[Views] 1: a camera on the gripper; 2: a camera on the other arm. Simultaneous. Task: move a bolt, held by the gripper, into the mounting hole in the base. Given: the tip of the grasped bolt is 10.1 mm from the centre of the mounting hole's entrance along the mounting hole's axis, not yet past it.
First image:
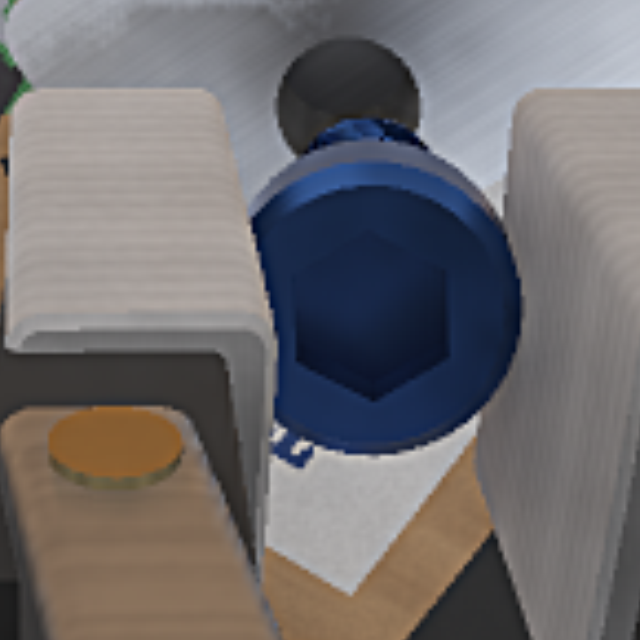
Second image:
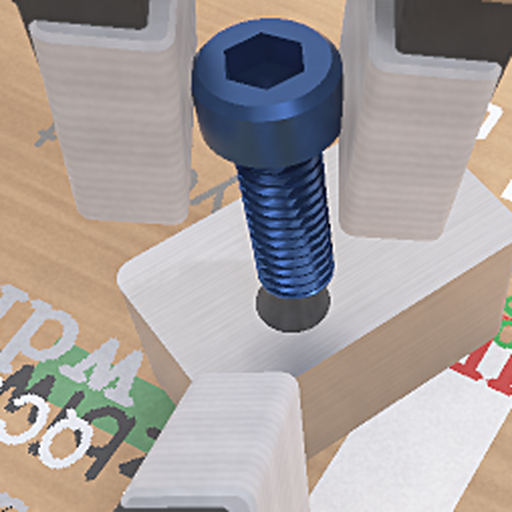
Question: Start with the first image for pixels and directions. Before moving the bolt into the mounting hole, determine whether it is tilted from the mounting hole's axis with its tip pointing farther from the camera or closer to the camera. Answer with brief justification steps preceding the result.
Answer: If it were straight, the bolt would be seen about 18° from end-on
It's seen about 12° from end-on
Its rear end leans 18 - 12 = 6° closer to the camera, so its tip points farther from the camera
=> Farther
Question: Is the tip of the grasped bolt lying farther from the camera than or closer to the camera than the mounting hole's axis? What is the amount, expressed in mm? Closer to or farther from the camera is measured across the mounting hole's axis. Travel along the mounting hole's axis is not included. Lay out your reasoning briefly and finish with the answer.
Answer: The first image: tip at (369, 189), mounting hole at (348, 108)
The second image: tip at (296, 271), mounting hole at (293, 301)
Let g be the gap along the axis, d the offset away from the first image's camera, and s the offset to the right in the first image
s ≈ 0.9 mm
In the first image it looks 5.4 mm out along the axis: 0.26 g + 0.96 d - 0.01 s = 5.4
In the second image it looks 3.6 mm out along the axis: 0.58 g - 0.81 d + 0.01 s = 3.6
Solving: g = 10.2 mm, d = 2.9 mm
=> Farther, 2.9 mm
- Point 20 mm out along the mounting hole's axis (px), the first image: (356, 196)
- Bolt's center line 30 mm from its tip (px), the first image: (371, 314)
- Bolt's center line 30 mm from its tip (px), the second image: (264, 64)
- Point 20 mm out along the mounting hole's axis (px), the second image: (279, 201)
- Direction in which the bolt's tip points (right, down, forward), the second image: [0.03, 0.50, 0.86]
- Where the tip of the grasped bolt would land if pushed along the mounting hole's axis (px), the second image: (302, 317)
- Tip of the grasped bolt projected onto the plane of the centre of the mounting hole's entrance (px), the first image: (364, 145)
